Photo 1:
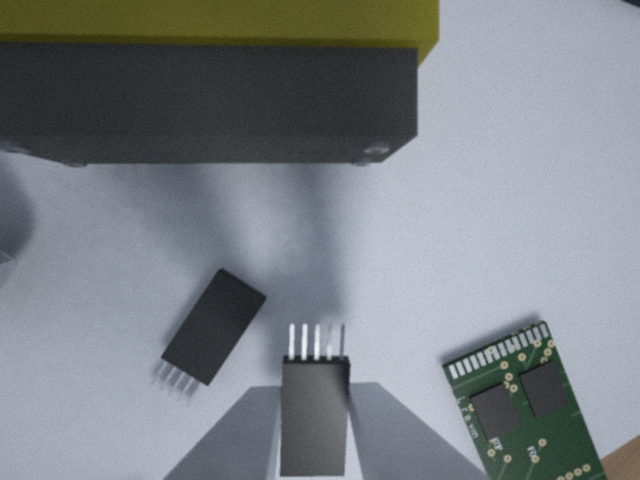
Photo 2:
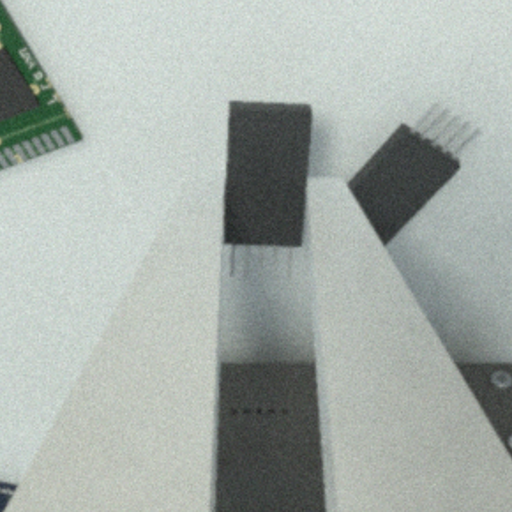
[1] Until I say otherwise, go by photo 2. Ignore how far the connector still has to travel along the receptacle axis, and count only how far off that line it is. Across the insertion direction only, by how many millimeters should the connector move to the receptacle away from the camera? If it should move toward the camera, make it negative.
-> -0.9 mm
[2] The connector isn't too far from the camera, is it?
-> Yes, it is.
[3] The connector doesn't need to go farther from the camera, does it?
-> No, it doesn't.
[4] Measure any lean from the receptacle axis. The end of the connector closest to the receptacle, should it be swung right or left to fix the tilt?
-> It should be swung right.
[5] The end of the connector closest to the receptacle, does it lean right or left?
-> It leans left.
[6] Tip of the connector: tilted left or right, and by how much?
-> Left by 3°
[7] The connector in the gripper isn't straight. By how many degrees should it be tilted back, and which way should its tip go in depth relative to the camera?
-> 7°, tip away from the camera
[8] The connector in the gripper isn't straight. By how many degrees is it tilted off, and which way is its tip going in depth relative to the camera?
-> 7°, tip toward the camera
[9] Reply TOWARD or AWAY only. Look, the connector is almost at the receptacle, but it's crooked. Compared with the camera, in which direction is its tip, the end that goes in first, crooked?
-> TOWARD
